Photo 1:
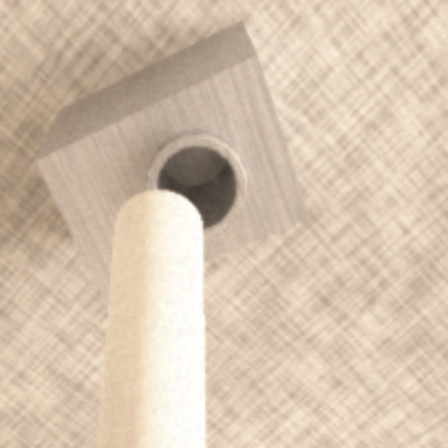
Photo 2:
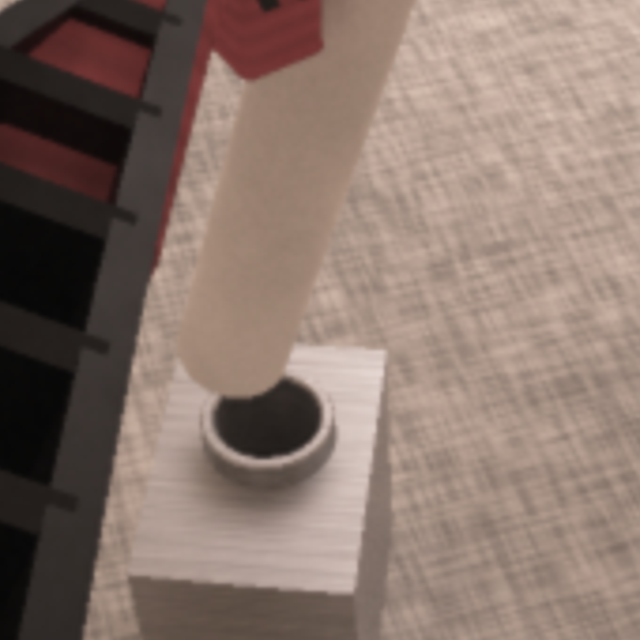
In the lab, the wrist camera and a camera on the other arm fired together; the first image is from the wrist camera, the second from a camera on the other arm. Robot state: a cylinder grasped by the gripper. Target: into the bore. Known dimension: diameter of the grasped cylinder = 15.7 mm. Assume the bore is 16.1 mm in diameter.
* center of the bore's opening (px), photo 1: (196, 190)
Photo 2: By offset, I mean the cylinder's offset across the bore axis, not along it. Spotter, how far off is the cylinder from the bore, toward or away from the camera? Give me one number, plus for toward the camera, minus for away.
+6.1 mm
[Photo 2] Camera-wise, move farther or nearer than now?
Farther
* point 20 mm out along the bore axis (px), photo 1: (198, 223)
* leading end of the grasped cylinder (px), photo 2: (232, 349)
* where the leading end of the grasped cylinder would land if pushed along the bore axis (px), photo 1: (159, 193)
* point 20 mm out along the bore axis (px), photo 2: (257, 323)
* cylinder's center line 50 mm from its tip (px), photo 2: (302, 120)
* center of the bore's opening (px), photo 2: (267, 415)
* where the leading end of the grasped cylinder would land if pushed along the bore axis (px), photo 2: (244, 449)
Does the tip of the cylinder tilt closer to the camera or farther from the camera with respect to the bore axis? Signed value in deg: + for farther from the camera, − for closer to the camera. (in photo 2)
+10.8
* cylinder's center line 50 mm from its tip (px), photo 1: (151, 438)
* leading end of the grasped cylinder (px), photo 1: (158, 229)
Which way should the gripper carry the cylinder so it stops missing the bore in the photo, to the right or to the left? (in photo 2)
It should carry it to the right.
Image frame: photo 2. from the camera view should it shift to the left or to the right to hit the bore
to the right
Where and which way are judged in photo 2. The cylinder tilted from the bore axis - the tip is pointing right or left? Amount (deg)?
left, 13.1 deg
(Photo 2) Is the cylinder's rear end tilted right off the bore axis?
yes
